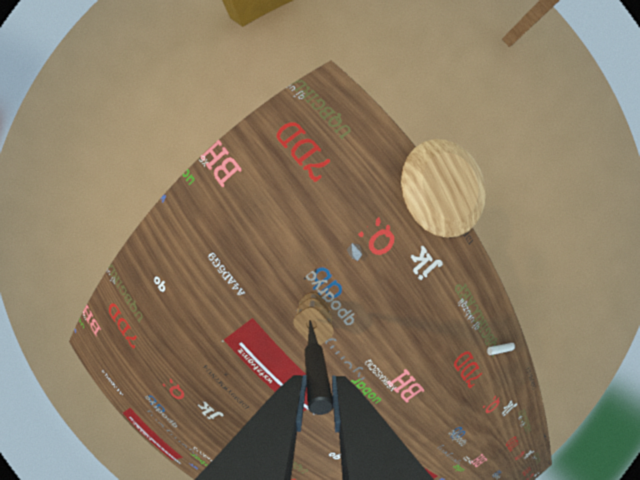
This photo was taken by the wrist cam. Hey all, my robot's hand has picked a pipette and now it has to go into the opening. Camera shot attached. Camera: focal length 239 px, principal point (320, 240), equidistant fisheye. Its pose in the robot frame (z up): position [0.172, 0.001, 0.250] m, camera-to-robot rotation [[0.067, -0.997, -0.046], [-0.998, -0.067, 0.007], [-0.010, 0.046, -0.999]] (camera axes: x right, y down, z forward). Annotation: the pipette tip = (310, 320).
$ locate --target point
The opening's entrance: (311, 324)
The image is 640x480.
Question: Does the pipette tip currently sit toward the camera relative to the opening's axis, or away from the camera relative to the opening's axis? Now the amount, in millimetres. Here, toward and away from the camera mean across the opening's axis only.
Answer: toward, 6.8 mm
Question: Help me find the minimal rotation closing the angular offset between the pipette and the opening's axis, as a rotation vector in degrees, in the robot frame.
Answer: [-5, 0, 0]
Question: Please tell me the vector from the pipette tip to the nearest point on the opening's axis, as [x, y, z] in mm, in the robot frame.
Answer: [-6.9, -1.4, 0.0]
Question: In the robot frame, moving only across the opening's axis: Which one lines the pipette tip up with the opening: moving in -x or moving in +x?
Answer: -x
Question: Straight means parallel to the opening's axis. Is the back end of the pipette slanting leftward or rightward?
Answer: It slants rightward.
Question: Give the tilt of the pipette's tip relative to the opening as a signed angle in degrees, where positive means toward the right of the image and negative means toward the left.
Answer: -5°
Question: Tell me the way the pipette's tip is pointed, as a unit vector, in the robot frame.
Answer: [0.00, 0.09, -1.00]
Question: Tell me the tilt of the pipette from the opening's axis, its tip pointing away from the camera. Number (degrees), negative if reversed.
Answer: 0
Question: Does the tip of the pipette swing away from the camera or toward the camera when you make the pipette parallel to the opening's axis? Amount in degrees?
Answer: 0°
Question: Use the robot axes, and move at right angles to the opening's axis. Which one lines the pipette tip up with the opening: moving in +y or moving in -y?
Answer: -y
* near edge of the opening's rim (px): (312, 320)
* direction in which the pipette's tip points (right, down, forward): [-0.08, -0.06, 1.00]
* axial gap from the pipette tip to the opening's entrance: 7.3 mm
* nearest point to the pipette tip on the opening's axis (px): (311, 328)
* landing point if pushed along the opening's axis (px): (310, 317)
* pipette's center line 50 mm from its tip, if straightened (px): (306, 349)
